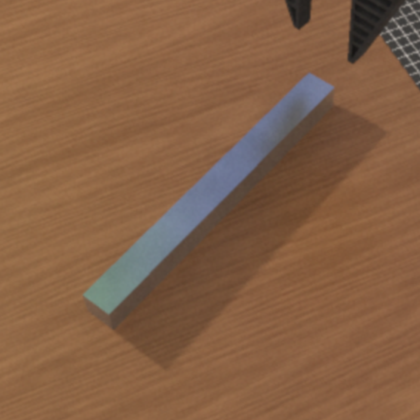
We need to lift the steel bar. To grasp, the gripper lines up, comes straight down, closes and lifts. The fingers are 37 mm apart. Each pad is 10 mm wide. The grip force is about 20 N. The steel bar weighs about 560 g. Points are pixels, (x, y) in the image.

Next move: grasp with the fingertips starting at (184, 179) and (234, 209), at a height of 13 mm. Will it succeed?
Yes.
